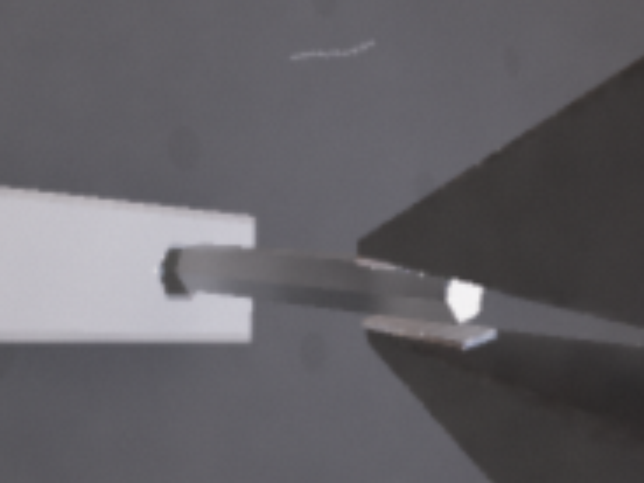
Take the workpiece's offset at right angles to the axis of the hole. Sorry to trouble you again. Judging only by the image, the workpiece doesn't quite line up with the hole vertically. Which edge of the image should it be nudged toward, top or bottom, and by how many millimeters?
Bottom, 1.0 mm

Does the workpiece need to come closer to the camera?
Yes.

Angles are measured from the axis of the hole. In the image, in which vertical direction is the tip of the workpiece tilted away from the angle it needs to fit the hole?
Up

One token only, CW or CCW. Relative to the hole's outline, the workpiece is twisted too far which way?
CCW

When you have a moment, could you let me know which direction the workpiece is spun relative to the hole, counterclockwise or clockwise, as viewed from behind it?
Counterclockwise

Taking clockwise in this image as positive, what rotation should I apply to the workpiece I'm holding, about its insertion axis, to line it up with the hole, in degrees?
+16°
